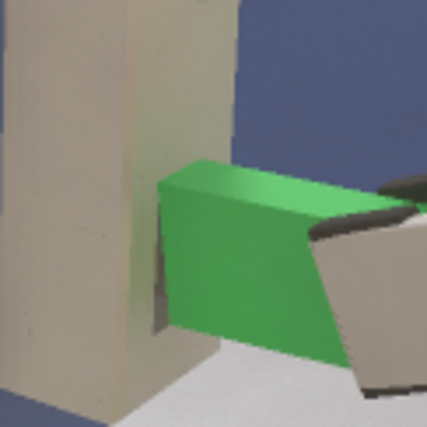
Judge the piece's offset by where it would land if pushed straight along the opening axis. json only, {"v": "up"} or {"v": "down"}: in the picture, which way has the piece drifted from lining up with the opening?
{"v": "up"}
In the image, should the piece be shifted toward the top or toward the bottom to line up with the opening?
Toward the bottom
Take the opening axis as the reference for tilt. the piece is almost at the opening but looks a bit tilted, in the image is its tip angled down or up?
its tip is angled down.
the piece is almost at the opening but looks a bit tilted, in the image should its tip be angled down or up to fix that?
its tip should be angled up.
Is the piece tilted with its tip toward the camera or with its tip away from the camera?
It's tilted 10° with its tip away from the camera.
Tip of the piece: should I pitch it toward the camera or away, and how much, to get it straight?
Toward, 10°
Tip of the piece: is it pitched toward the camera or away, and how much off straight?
Away, 10°
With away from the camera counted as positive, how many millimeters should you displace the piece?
3 mm
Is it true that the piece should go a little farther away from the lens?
Yes
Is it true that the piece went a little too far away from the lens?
No
